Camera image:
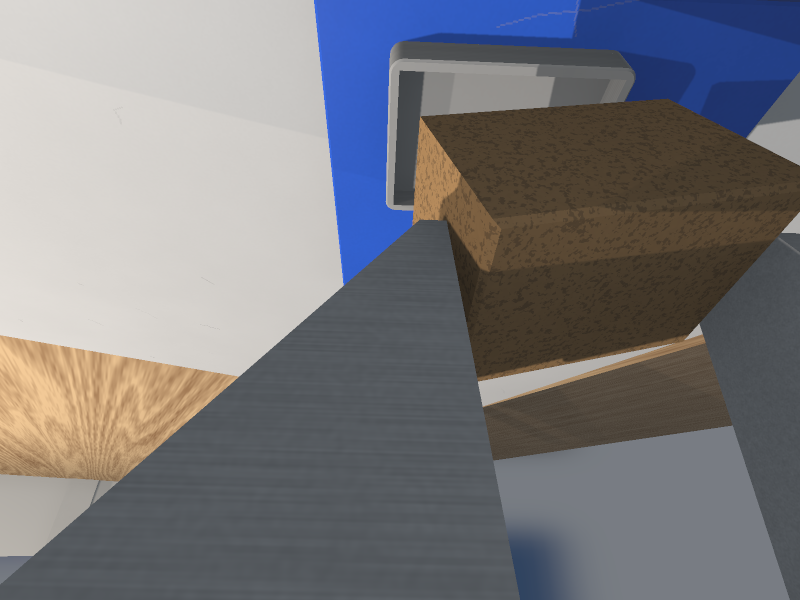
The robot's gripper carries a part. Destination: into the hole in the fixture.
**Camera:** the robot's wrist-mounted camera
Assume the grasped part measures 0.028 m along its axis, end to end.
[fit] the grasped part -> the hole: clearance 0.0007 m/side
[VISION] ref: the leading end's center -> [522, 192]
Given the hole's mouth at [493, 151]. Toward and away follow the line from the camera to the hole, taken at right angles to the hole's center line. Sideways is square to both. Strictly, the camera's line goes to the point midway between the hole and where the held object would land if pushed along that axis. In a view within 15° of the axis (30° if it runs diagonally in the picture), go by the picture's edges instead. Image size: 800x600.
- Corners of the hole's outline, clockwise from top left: [399, 70], [626, 79], [562, 211], [393, 204]
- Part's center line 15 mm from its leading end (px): [565, 241]
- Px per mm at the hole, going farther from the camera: 3.8
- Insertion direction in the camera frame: [0.02, -0.80, 0.60]
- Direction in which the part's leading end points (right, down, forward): [-0.22, -0.70, 0.67]
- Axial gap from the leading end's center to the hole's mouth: 20 mm
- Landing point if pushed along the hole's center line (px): [505, 133]

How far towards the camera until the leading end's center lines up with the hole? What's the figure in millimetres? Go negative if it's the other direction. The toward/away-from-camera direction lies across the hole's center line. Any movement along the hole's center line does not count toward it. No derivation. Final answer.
-3

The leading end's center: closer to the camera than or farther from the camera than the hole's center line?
Closer

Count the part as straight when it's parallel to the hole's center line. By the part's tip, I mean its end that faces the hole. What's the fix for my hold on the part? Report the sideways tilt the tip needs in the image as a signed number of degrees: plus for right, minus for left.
15°

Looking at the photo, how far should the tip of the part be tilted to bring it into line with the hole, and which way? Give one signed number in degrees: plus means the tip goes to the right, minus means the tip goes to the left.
15°
